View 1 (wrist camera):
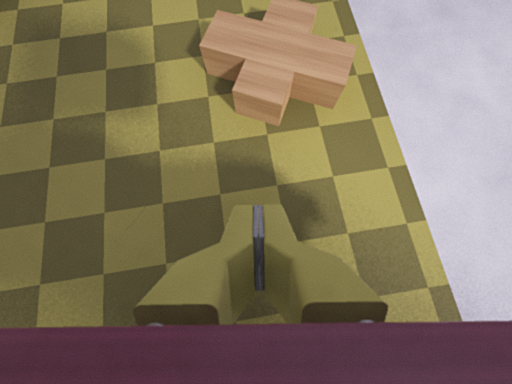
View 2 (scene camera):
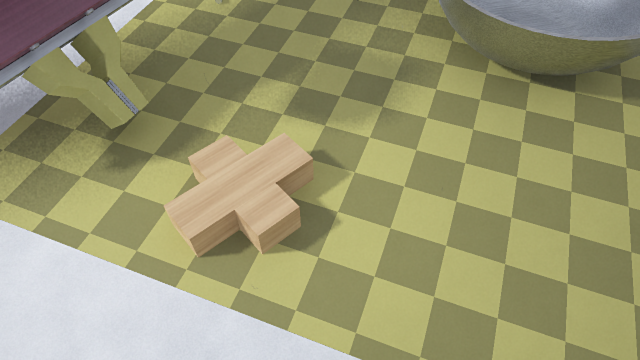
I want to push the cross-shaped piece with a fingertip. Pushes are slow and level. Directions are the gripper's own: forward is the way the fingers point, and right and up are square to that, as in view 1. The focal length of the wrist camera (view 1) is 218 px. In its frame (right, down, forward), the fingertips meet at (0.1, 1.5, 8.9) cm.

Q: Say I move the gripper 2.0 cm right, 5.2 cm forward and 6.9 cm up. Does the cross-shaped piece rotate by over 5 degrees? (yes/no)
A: yes

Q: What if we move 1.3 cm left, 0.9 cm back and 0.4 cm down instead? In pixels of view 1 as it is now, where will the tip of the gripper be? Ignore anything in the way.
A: (223, 250)
